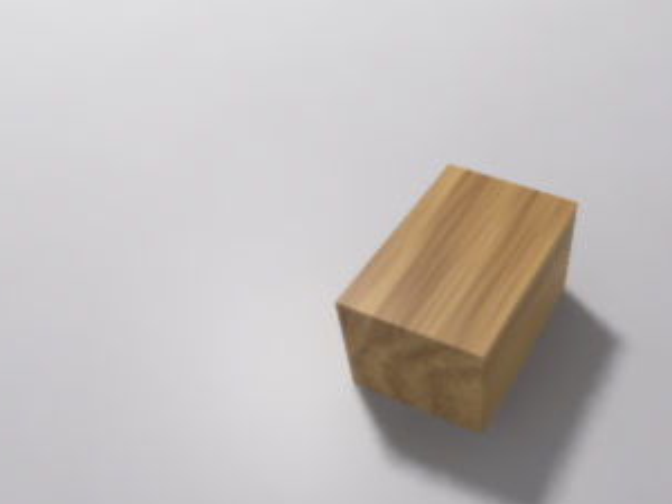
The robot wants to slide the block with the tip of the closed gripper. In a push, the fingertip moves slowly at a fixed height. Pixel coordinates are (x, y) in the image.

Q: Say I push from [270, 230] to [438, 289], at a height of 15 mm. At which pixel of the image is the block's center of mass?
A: [464, 293]

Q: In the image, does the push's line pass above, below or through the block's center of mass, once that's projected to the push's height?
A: Through it

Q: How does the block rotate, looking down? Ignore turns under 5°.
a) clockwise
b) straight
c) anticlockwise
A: b
